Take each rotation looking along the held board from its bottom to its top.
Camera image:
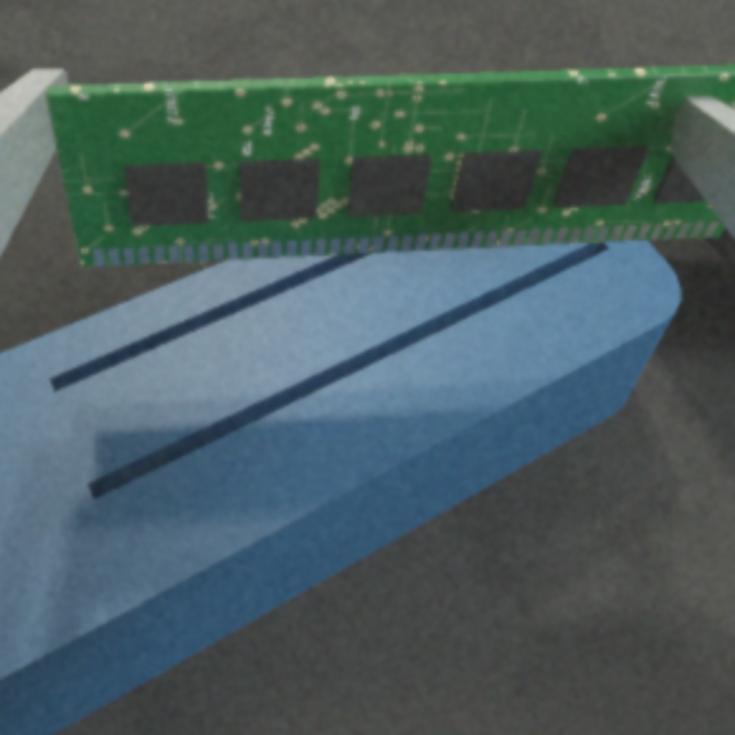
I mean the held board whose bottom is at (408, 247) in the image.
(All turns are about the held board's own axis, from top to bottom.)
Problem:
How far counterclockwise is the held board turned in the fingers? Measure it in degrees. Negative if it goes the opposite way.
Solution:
-6

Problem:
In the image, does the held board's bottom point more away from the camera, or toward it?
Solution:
Away
